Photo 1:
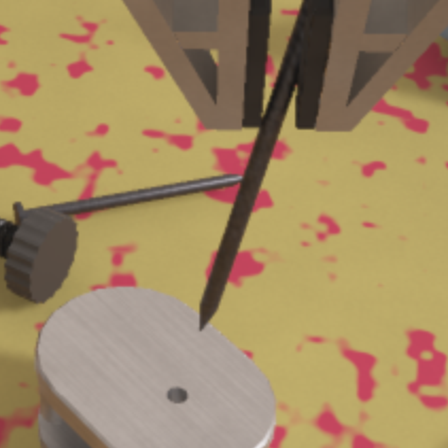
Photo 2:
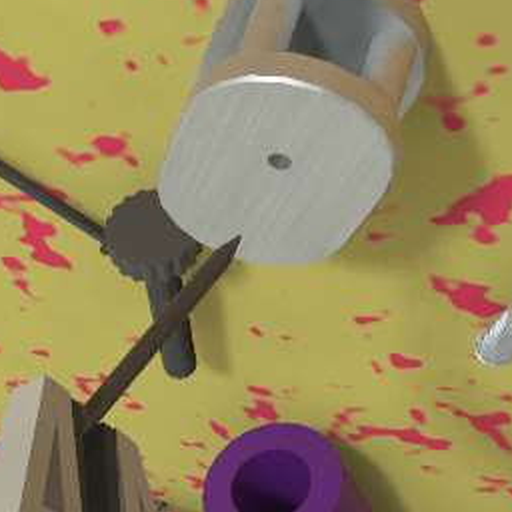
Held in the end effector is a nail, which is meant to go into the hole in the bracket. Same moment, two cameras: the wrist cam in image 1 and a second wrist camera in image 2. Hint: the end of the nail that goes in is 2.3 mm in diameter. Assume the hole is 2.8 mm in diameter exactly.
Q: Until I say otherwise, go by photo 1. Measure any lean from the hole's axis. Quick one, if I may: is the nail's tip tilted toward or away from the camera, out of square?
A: Toward
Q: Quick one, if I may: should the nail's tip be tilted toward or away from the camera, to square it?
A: Away
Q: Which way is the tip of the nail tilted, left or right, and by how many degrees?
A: Left, 10.7 degrees
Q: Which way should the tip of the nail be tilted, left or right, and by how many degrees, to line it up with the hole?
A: Right, 10.7 degrees
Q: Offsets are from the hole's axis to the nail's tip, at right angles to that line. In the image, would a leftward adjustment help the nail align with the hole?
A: Yes
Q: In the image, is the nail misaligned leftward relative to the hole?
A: No
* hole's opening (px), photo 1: (177,395)
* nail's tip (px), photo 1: (200,330)
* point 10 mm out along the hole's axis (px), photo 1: (182,341)
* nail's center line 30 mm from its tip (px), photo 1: (280,98)
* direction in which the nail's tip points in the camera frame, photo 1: [-0.28, 0.74, 0.61]
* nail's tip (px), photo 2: (240,235)
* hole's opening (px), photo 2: (280,161)
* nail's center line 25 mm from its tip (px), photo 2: (102,400)
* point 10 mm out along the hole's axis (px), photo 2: (255,232)
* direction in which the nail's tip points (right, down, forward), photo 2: [0.63, -0.70, 0.33]
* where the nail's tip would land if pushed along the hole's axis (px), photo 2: (270,150)
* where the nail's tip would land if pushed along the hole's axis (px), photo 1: (192,395)
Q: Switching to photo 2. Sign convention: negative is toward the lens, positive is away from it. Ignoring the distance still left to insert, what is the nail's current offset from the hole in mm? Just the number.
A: -1.4
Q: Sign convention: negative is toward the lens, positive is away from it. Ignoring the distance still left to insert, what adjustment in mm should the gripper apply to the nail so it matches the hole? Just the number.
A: 1.4
